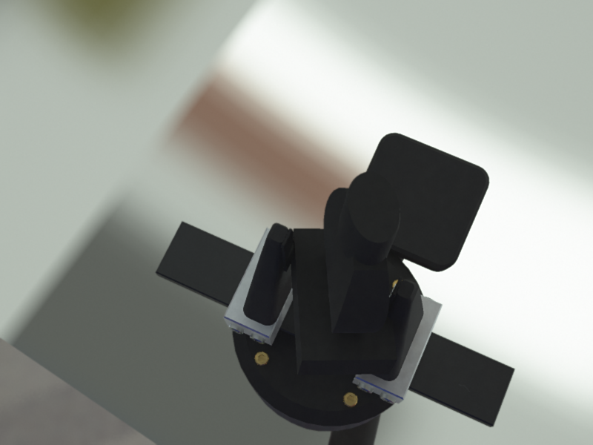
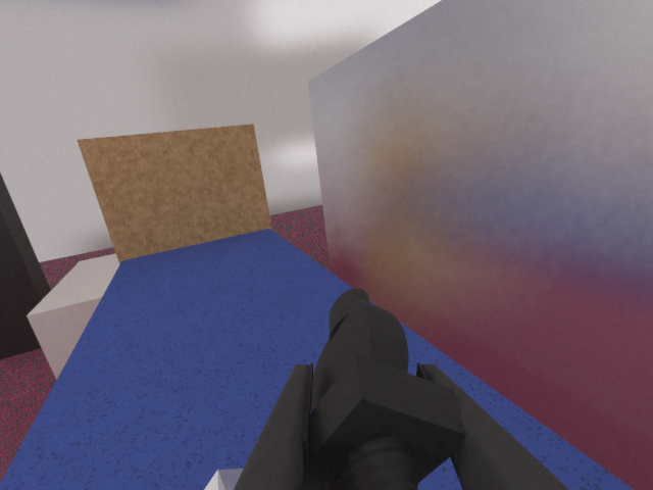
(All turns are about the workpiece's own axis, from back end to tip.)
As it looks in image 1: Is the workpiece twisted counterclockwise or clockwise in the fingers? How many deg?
27° counterclockwise

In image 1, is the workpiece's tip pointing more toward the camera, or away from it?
Toward

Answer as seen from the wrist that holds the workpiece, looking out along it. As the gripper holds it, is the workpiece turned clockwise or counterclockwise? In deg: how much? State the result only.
27° clockwise
